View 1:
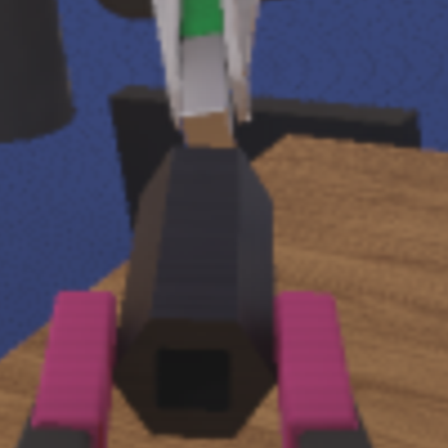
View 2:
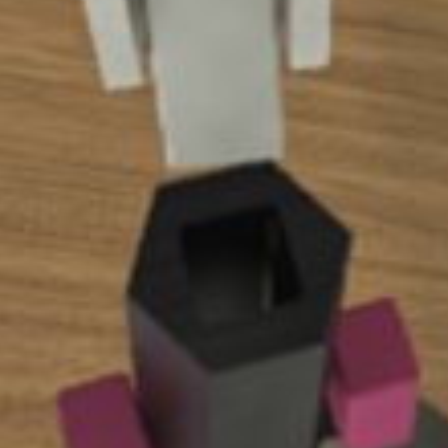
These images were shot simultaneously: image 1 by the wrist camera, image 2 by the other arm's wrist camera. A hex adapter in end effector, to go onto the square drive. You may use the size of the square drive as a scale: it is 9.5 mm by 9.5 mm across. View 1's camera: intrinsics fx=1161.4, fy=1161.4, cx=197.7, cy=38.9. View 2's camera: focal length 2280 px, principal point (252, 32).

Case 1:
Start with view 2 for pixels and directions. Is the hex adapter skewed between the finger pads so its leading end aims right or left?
right

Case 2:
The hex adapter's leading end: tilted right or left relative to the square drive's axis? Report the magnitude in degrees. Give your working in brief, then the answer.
Leading end at (239, 262)
30 mm back along its center line: (237, 356)
If it were straight, that would be at (249, 355)
The difference has a component of 12.5 px left
At about 9.59 px/mm, that's 12.5 / 9.59 = 1.3 mm
Its tail end leans asin(1.3 / 30) = 2° that way, so its leading end points right
So: 2 degrees right

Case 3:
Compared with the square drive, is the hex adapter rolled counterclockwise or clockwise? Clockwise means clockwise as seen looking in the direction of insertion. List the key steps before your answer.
Across its leading end, its midline runs from (131, 291) to (347, 234)
Matched to the square drive, that would run from (127, 273) to (351, 252)
So it's rolled about 10° clockwise
So: clockwise

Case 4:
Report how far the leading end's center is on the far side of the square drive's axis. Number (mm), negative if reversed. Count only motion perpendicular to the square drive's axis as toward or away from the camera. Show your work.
View 2: leading end at (239, 262), square drive at (221, 112)
View 1: leading end at (206, 196), square drive at (206, 133)
Let g be the gap along the axis, d the offset away from view 2's camera, and s the offset to the right in view 2
s ≈ 0.2 mm
In view 2 it looks 14.0 mm out along the axis: 0.39 g - 0.92 d = 14.0
In view 1 it looks 10.6 mm out along the axis: 0.45 g + 0.88 d - 0.14 s = 10.6
Solving: g = 29.2 mm, d = -2.8 mm
So: -2.8
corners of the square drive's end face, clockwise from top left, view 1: (181, 117), (224, 110), (231, 149), (189, 155)
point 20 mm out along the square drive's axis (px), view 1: (207, 184)
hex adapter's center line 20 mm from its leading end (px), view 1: (201, 263)
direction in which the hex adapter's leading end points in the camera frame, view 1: [0.04, -0.38, 0.92]
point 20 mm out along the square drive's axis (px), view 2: (230, 198)
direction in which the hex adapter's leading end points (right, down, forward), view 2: [0.01, -0.42, -0.91]
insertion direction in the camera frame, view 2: [-0.03, -0.42, -0.91]
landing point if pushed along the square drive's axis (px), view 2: (227, 145)
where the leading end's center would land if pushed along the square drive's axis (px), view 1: (205, 119)
